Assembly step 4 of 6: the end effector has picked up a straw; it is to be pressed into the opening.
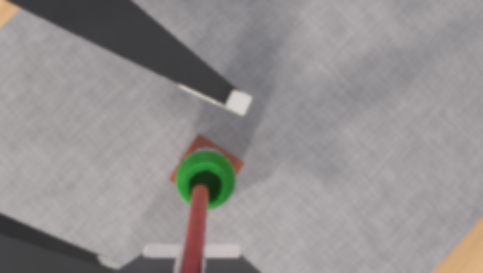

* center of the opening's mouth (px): (205, 187)
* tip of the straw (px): (200, 192)
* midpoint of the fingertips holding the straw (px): (192, 261)
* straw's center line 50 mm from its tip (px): (194, 247)
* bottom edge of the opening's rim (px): (205, 204)
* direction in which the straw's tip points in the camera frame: [0.00, 0.00, 1.00]

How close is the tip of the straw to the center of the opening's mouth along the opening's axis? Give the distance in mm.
Unclear from nearly end-on: about 0 to 13 mm. A side view would help.
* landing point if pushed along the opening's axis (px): (200, 191)

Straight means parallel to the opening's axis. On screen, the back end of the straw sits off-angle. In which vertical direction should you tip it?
Up

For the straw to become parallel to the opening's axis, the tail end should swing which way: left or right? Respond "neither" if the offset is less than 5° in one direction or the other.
neither

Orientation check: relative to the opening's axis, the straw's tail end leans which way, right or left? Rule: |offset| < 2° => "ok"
ok

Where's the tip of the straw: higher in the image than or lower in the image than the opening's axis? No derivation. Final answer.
lower
